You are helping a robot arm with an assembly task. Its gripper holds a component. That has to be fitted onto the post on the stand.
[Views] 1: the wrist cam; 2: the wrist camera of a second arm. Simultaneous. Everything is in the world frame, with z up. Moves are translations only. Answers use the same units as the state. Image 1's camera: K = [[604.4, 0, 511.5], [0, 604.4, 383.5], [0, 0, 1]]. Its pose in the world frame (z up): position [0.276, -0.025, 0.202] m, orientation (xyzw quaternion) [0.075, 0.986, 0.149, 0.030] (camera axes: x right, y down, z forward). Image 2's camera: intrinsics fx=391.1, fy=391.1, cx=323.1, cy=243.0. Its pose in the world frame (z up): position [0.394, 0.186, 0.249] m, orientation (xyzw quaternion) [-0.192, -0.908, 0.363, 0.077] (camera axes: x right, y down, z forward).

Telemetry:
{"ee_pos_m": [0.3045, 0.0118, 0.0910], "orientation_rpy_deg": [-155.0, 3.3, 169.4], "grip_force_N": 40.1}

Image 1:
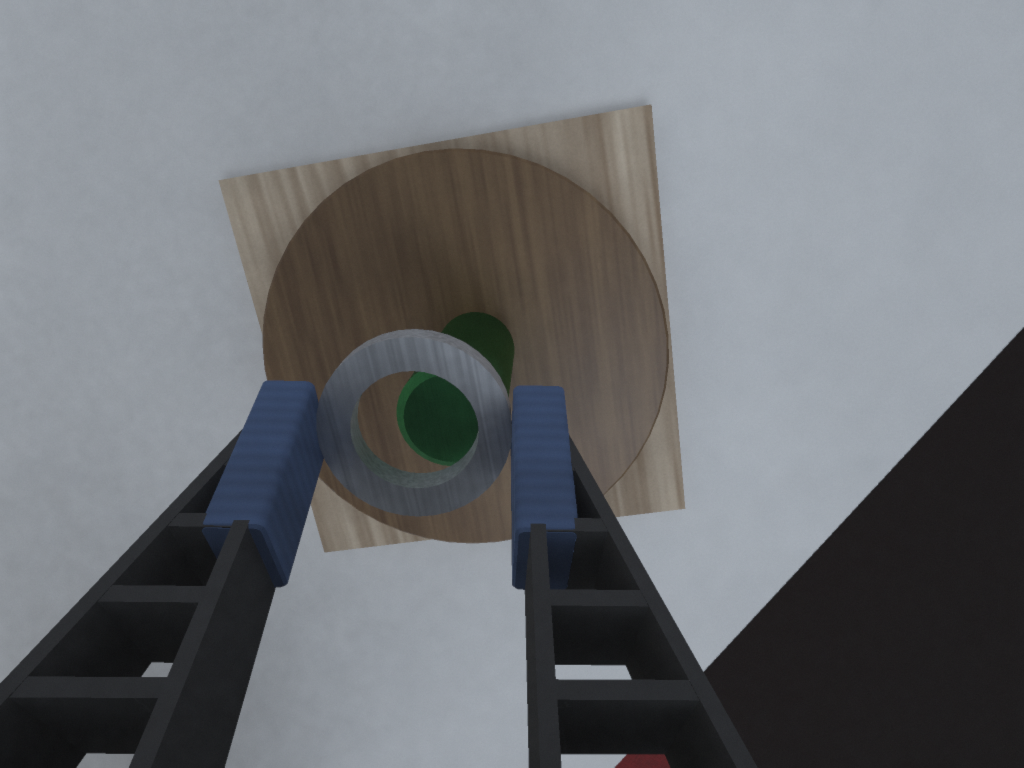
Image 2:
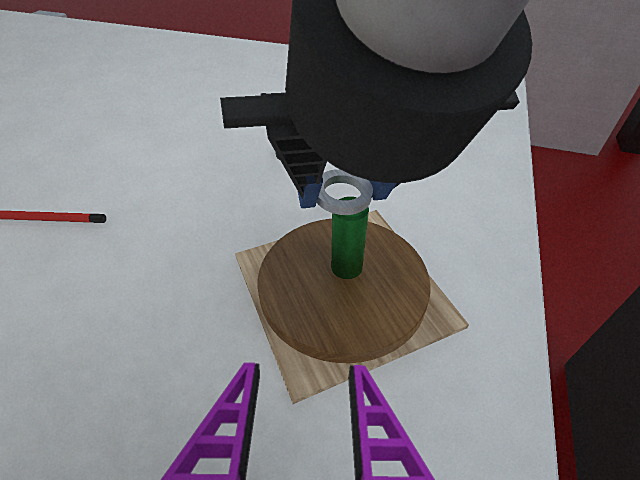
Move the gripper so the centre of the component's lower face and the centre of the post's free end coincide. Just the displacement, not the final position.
[-0.0045, 0.0038, -0.0080]
